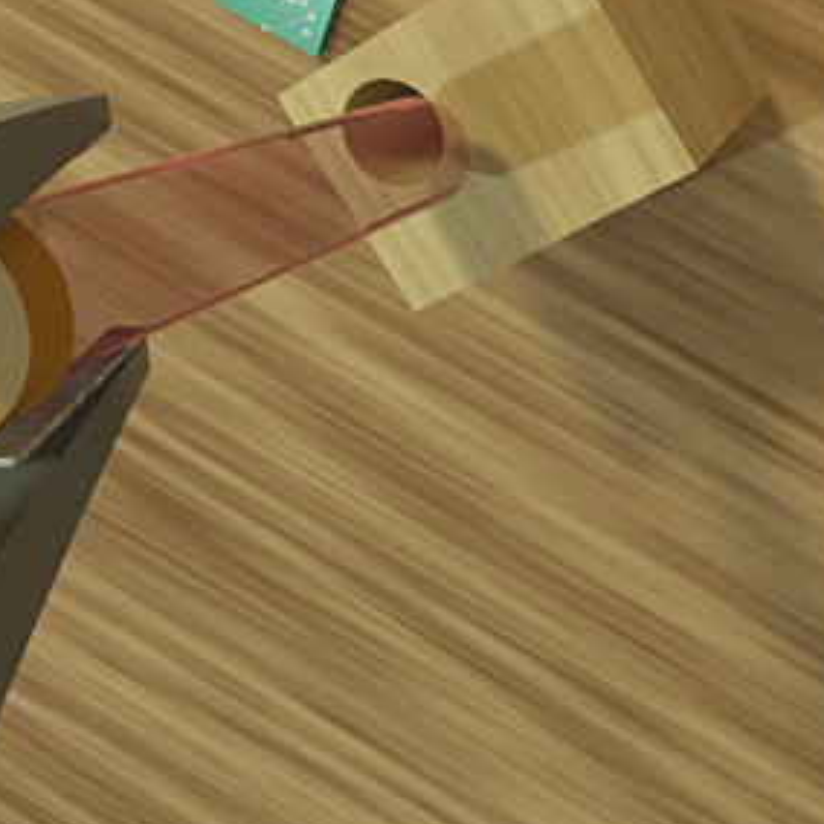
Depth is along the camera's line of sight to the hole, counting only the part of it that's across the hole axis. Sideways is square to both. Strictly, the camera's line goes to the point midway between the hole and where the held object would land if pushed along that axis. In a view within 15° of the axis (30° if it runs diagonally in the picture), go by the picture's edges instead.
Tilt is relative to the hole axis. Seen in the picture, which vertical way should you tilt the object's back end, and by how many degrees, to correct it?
Down, 6°
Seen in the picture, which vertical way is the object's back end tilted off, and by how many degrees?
Up, 6°
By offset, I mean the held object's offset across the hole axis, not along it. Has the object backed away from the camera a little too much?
No
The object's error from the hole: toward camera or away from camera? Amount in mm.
Toward camera, 8.9 mm.
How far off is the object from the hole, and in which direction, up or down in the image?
5.1 mm down
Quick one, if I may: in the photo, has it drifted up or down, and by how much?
Down, 5.1 mm
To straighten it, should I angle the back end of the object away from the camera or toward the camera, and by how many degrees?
Away from the camera, 7 degrees
